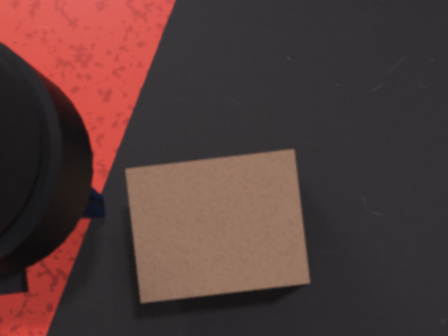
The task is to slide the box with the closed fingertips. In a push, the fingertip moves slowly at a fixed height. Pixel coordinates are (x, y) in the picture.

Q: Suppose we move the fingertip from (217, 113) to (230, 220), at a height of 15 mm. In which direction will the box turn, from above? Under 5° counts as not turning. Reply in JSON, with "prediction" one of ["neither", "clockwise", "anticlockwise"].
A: {"prediction": "neither"}
